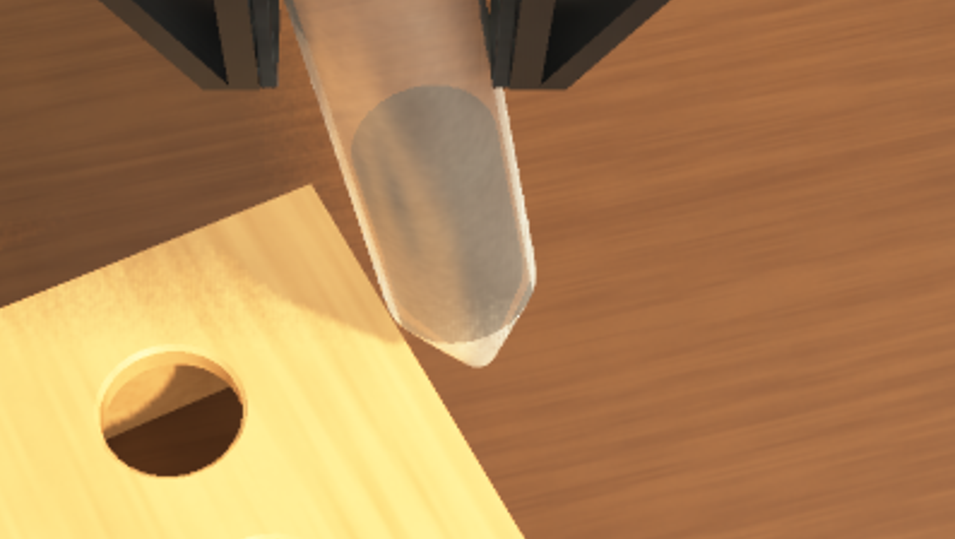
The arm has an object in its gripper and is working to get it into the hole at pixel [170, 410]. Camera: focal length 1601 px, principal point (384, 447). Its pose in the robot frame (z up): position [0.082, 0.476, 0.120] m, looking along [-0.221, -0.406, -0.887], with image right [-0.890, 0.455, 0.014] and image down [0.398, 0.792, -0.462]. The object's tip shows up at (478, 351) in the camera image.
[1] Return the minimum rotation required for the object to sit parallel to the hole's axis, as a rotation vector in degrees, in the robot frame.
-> [-7, -10, 0]
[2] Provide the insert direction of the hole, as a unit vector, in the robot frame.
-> [0.00, 0.00, -1.00]
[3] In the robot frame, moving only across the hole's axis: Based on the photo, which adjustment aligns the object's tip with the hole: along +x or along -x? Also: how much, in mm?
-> +x, 23 mm
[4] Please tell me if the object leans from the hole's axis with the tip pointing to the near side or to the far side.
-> near side
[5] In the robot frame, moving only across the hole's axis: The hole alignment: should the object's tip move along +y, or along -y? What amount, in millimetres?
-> -y, 12 mm
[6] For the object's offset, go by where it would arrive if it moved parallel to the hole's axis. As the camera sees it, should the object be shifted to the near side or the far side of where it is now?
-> the far side
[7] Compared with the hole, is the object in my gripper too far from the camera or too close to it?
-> It's too close to the camera.
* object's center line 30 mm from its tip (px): (415, 109)
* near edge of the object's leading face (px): (479, 366)
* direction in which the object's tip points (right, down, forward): [0.19, 0.48, 0.86]
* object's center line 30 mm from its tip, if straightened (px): (508, 113)
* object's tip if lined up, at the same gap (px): (156, 345)
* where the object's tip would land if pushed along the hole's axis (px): (470, 416)
